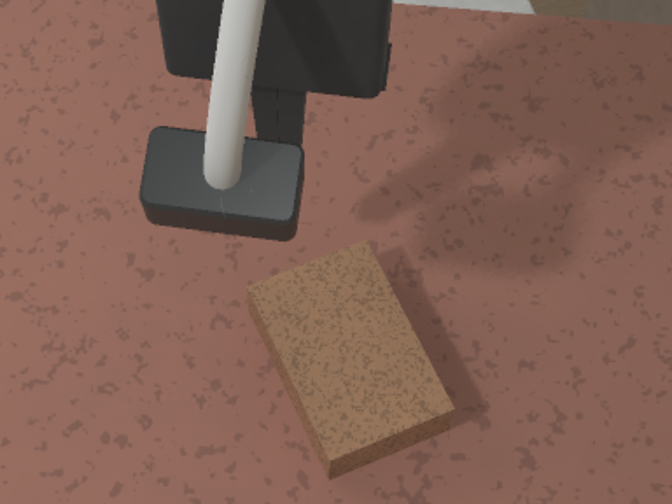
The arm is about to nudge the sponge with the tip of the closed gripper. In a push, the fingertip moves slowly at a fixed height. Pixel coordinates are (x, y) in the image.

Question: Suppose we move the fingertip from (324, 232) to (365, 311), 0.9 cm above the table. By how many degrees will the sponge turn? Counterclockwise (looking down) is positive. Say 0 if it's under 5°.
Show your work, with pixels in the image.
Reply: In the image, it goes mostly down.
The center of mass is at (347, 358).
The push's line passes right of the center of mass.
Pushing down, right of the center of mass, turns it clockwise.
Answer: -16
